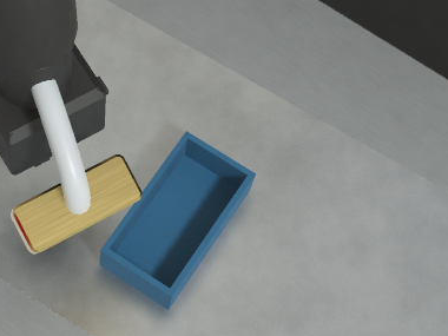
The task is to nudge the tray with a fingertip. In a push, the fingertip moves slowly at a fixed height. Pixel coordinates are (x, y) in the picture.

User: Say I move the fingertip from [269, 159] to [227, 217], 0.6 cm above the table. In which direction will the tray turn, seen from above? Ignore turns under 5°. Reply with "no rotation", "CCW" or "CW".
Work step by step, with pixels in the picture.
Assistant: In the picture, it goes mostly down.
The center of mass is at [177, 221].
The push's line passes right of the center of mass.
Pushing down, right of the center of mass, turns it clockwise.
Answer: CW
